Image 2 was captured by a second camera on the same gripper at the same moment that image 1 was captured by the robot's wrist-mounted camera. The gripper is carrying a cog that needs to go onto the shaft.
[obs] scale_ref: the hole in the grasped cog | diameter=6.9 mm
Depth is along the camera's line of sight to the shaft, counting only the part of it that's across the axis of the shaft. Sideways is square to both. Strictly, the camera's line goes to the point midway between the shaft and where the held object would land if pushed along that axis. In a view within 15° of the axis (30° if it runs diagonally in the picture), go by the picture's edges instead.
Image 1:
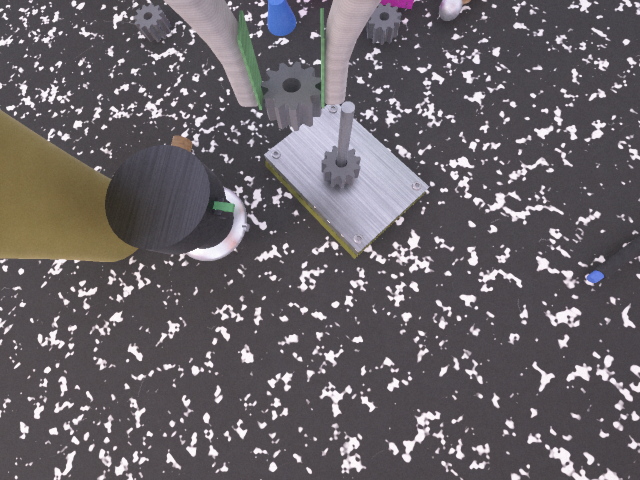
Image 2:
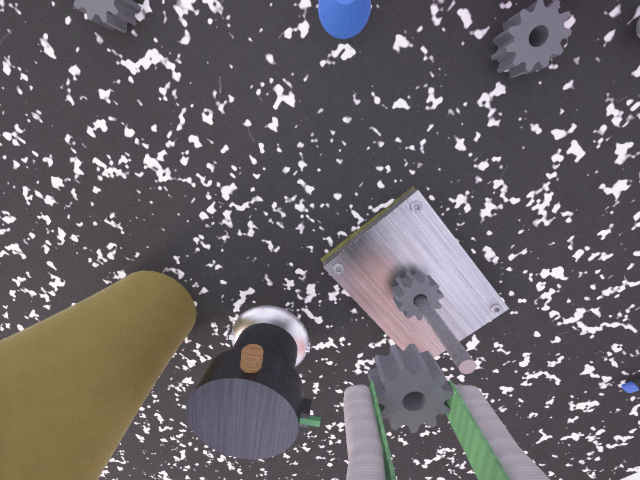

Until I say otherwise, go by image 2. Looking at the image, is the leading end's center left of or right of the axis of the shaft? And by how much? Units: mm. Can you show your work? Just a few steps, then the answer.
Leading end at (402, 373), shaft at (467, 366)
Gap along the axis ≈ 1.7 mm
Pushed straight on, it lands at (400, 369)
Its miss has a component of 60.1 px left
Scale that way ≈ 3.07 px/mm
Offset = 60.1 / 3.07 = 19.6 mm
Answer: left, 19.6 mm

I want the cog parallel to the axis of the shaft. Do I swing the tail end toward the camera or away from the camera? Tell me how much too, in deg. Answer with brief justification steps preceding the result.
If it were straight, the cog would be seen about 46° from end-on
It's seen about 43° from end-on
Its tail end leans 46 - 43 = 3° toward the camera, so its leading end points away from the camera
Answer: away, 3 degrees

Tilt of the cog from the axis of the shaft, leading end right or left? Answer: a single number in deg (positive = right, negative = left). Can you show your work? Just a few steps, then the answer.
Leading end at (402, 373)
10 mm back along its center line: (413, 398)
If it were straight, that would be at (412, 400)
The difference has a component of 1.2 px right
At about 3.45 px/mm, that's 1.2 / 3.45 = 0.3 mm
Its tail end leans asin(0.3 / 10) = 2° that way, so its leading end points left
Answer: -2
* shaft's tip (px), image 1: (348, 107)
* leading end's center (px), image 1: (294, 107)
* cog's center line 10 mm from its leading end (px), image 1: (291, 87)
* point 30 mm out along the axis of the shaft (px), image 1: (356, 35)
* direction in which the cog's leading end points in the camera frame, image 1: [0.00, 0.29, 0.96]
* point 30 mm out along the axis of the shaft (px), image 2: (539, 467)
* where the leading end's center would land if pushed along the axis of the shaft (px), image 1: (294, 110)
